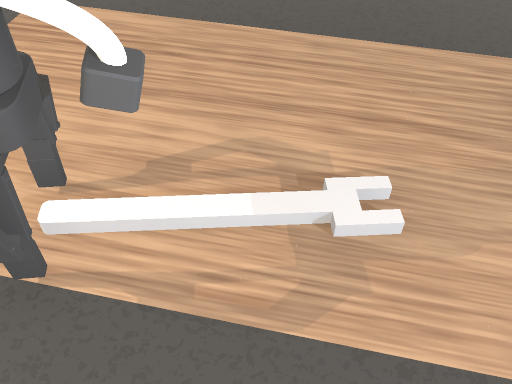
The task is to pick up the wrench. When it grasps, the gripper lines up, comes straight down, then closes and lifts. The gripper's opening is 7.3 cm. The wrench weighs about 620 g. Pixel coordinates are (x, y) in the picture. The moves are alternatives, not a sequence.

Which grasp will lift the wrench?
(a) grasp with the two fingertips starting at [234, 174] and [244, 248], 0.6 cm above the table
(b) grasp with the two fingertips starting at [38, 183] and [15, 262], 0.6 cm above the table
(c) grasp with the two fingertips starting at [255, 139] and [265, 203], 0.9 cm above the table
(a)

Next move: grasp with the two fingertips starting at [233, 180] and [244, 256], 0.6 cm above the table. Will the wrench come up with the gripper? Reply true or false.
true

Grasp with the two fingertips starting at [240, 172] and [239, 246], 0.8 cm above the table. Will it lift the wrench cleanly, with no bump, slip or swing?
Yes
